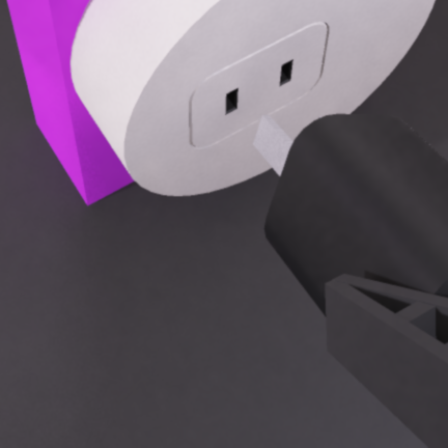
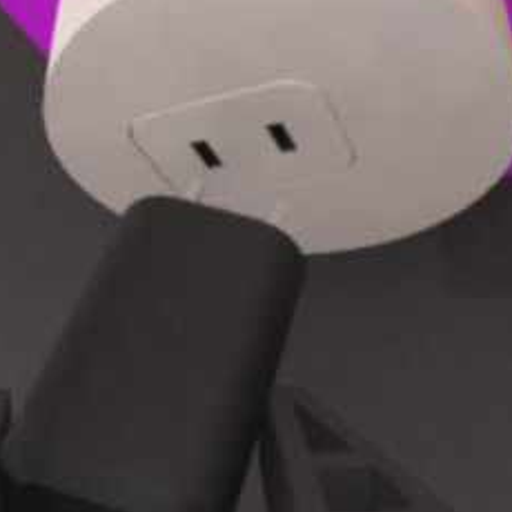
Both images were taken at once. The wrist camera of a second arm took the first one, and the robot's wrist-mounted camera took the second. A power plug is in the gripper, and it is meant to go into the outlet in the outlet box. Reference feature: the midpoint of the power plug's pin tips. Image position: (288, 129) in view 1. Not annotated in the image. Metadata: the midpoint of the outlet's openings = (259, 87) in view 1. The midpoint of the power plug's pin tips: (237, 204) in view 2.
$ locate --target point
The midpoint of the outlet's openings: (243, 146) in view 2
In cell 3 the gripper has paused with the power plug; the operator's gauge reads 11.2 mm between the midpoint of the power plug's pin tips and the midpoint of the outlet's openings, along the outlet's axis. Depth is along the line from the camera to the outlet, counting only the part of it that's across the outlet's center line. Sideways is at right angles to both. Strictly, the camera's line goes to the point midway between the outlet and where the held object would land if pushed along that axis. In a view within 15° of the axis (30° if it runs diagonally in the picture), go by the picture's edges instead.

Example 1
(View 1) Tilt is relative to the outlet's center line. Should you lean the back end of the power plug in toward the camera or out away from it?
away
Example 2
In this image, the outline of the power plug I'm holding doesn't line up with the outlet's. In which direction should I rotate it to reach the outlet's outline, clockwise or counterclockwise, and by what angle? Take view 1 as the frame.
Counterclockwise, 28°.
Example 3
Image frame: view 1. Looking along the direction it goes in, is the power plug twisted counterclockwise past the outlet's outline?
No.
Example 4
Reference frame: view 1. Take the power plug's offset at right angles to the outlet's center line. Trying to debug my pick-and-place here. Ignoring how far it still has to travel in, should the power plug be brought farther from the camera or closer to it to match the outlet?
Farther
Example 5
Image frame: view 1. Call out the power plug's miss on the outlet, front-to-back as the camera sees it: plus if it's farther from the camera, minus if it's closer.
-0.7 mm
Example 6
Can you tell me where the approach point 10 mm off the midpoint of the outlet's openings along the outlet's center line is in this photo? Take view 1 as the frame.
(288, 124)
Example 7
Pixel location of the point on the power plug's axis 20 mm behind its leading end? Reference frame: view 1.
(342, 188)
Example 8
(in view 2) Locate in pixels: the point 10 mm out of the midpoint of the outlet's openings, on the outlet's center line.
(243, 198)
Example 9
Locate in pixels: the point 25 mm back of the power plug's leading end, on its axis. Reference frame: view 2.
(192, 318)
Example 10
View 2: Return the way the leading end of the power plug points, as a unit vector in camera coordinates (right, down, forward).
[0.32, -0.77, 0.56]
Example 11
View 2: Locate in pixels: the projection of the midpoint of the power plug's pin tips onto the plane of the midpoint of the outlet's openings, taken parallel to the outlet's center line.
(238, 145)
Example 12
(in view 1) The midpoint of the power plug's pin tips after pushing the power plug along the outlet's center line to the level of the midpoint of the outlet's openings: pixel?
(256, 87)
